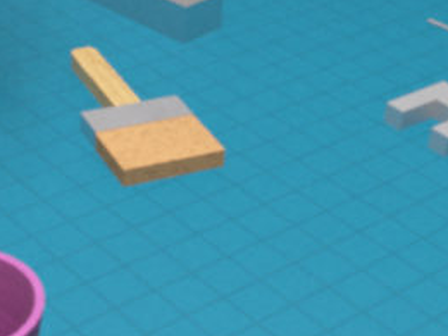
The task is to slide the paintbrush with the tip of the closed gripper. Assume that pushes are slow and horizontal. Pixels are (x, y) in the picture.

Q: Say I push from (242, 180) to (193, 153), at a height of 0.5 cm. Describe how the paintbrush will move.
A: It slides along with almost no turn.
